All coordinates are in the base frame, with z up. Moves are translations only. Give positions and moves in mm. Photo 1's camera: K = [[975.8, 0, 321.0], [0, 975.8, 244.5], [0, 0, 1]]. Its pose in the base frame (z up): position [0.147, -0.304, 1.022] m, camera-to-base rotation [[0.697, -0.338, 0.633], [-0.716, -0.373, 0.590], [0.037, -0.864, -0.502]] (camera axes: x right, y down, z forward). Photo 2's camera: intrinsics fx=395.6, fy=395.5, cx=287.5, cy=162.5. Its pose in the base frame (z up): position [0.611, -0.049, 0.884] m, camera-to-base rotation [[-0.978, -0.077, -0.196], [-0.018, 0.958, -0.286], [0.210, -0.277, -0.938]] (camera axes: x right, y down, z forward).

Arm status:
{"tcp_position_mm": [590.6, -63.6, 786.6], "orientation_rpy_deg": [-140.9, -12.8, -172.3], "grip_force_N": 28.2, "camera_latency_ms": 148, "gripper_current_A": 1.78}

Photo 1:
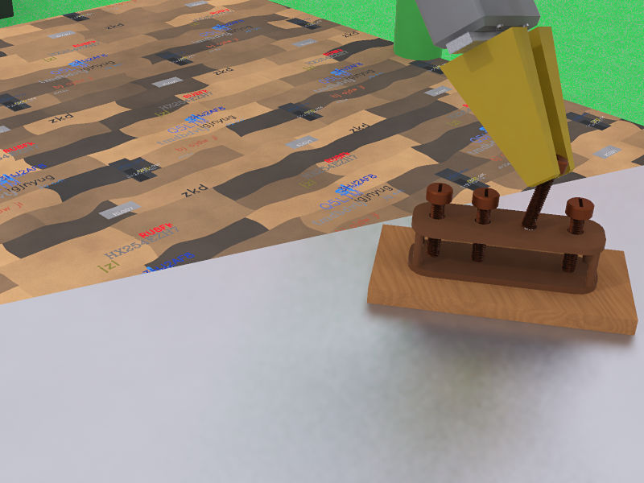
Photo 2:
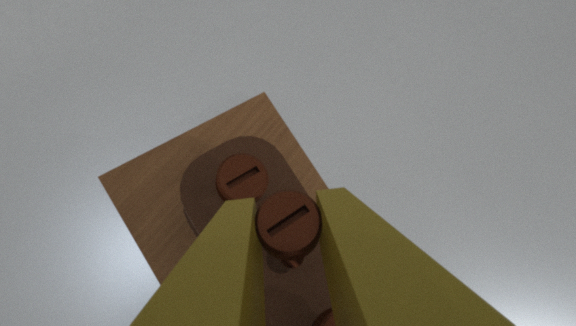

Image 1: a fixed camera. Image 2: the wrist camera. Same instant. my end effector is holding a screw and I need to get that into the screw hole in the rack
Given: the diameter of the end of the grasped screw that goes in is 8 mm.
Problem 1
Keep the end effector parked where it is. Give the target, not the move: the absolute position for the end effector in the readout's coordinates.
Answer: [590.6, -63.6, 786.6]
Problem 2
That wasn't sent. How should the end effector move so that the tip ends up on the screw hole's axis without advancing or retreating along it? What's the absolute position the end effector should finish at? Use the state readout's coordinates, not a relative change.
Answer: [594.1, -62.8, 786.6]
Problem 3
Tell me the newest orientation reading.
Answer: [-140.9, -12.8, -172.3]
